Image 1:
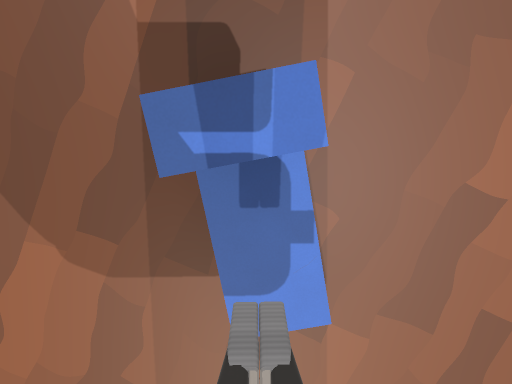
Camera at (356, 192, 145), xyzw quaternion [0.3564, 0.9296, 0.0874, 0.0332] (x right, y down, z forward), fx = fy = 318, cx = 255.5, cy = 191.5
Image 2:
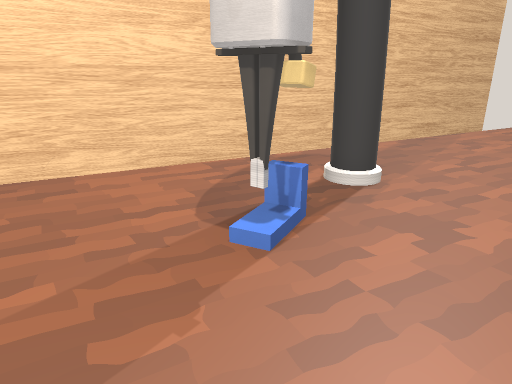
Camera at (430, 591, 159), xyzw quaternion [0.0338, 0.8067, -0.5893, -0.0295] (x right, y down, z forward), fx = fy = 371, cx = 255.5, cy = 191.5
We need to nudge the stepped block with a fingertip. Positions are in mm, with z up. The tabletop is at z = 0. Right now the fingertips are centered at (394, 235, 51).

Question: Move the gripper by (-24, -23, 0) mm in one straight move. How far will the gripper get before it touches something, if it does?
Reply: All the way

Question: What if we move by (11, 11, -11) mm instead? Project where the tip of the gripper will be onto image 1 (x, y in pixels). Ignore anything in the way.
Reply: (256, 336)

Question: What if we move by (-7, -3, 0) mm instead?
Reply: (268, 294)

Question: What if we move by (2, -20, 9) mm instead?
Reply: (207, 288)

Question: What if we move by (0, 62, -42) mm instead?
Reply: (344, 352)

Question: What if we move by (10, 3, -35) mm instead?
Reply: (245, 286)

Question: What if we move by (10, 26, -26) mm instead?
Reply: (282, 335)
